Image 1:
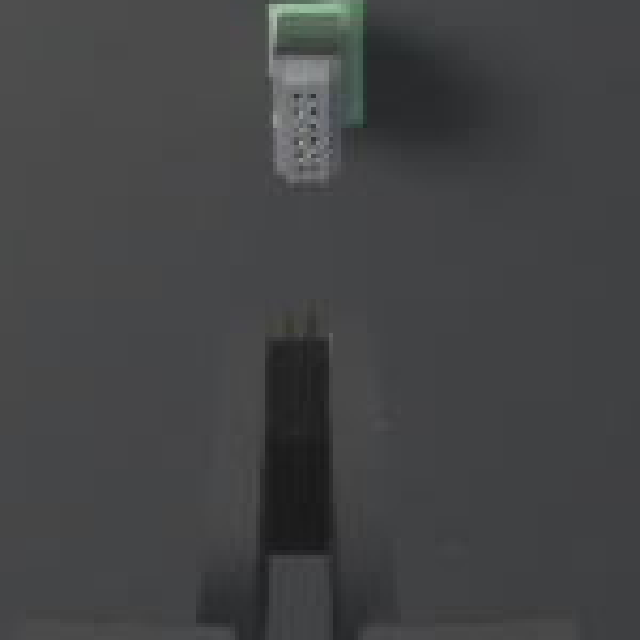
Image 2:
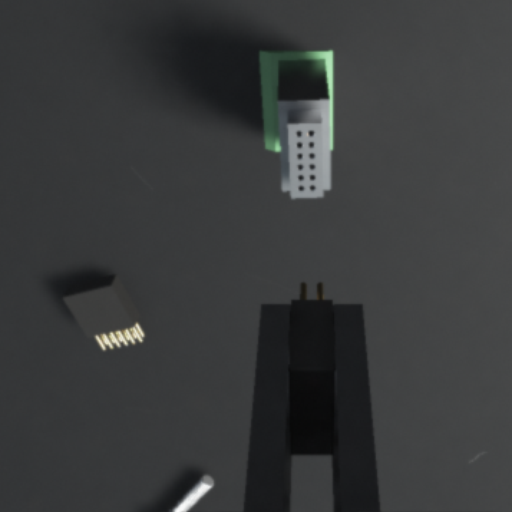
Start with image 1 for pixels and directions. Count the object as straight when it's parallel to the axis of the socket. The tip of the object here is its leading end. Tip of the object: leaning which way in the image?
Left

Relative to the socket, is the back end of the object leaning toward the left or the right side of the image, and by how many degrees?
Toward the right side, 2 degrees

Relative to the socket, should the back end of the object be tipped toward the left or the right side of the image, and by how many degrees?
Toward the left side, 2 degrees

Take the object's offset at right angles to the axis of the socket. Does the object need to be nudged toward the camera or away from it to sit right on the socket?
Toward it

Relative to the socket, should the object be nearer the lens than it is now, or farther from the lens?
Nearer
